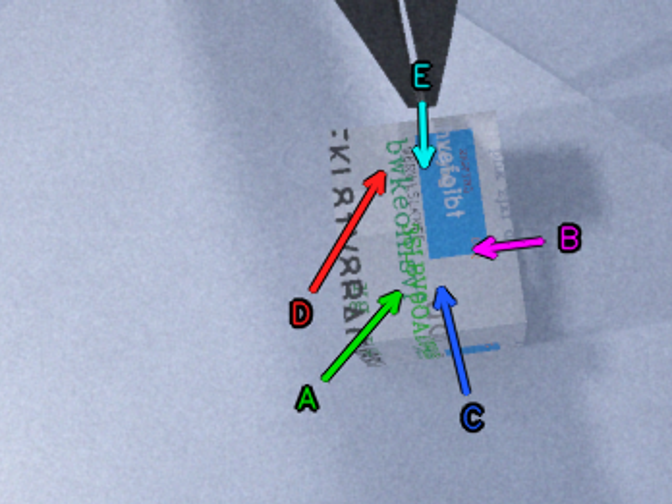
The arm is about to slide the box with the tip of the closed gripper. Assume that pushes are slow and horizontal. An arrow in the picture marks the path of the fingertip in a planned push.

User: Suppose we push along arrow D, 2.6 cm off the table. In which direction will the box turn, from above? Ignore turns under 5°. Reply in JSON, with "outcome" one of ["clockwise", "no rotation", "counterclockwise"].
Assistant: {"outcome": "clockwise"}

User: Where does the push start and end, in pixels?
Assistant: From (313, 289) to (381, 174)
